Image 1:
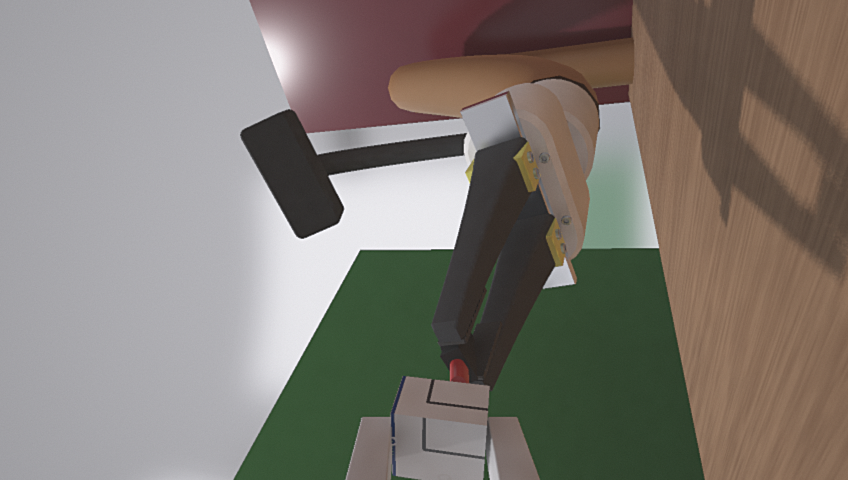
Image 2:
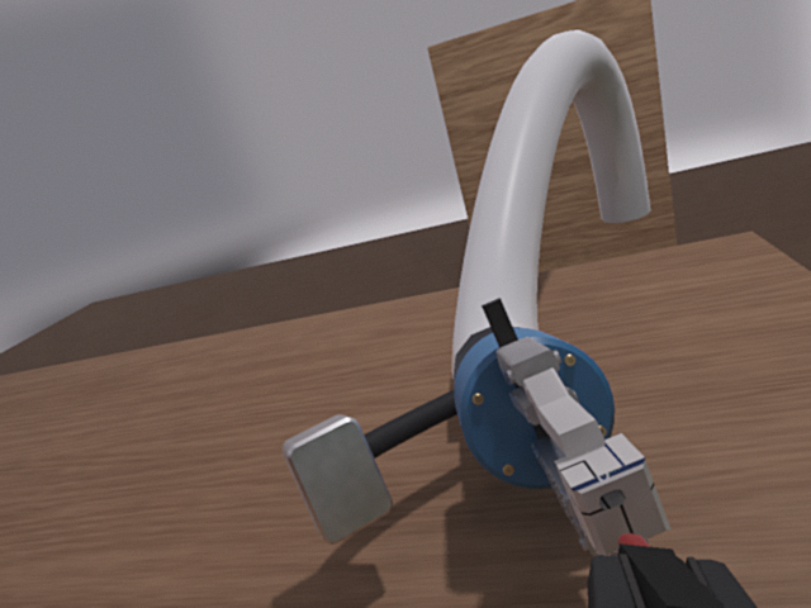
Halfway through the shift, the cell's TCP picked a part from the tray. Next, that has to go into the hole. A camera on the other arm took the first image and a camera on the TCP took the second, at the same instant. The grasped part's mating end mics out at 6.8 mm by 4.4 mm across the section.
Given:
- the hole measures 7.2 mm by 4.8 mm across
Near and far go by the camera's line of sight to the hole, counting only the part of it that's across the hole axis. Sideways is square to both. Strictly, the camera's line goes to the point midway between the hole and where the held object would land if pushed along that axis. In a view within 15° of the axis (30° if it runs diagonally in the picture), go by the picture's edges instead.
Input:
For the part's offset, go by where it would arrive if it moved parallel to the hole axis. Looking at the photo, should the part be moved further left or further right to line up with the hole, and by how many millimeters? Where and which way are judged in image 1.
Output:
Further left, 8.0 mm

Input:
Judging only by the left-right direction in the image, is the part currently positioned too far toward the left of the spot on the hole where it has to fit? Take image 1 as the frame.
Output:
No

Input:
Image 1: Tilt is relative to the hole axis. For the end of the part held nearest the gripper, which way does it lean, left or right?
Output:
left

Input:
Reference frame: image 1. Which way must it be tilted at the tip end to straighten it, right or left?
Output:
left

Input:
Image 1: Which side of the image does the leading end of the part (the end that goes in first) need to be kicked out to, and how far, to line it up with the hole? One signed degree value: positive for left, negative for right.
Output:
6.7°

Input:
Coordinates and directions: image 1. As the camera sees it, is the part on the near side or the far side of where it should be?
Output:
the near side

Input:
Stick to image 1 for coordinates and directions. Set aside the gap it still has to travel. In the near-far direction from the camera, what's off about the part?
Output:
It's too near the camera.

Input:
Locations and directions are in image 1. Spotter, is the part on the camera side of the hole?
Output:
Yes

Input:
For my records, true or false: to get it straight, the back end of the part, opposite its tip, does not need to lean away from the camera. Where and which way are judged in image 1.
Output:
True

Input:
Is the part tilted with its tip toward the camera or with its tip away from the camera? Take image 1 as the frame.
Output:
It's tilted 1.7° with its tip toward the camera.

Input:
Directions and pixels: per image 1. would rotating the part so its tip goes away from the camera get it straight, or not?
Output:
yes
